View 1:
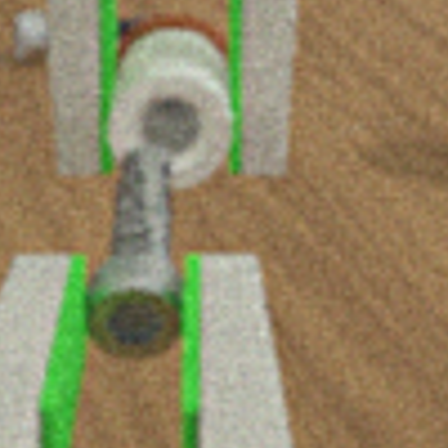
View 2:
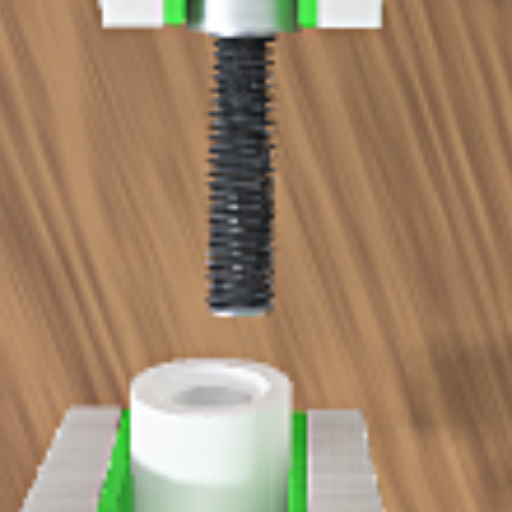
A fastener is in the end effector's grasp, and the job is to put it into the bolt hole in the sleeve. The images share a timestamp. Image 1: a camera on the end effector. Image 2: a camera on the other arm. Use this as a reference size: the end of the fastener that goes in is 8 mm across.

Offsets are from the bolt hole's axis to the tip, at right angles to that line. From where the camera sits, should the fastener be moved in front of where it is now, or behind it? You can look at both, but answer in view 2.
in front

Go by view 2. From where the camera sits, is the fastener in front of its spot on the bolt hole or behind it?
behind

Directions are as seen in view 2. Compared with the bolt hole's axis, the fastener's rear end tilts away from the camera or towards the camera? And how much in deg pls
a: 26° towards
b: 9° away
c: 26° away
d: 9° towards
b

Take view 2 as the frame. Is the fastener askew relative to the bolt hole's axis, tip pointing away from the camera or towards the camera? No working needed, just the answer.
Towards

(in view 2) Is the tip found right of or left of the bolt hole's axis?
Right

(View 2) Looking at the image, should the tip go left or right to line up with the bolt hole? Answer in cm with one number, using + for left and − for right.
0.3
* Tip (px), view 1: (146, 166)
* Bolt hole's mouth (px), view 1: (170, 132)
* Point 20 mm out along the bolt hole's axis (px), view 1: (166, 183)
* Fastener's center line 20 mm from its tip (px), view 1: (140, 244)
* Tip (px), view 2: (240, 310)
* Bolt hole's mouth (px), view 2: (211, 386)
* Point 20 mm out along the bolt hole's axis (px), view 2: (210, 213)
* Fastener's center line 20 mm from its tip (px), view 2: (242, 131)
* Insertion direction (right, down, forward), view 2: [-0.01, 0.97, 0.25]
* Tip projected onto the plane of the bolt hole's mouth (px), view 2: (240, 379)
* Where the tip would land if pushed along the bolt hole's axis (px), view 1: (148, 146)

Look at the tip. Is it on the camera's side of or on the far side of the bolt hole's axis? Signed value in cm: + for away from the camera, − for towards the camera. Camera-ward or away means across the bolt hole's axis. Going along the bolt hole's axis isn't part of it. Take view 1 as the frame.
0.3
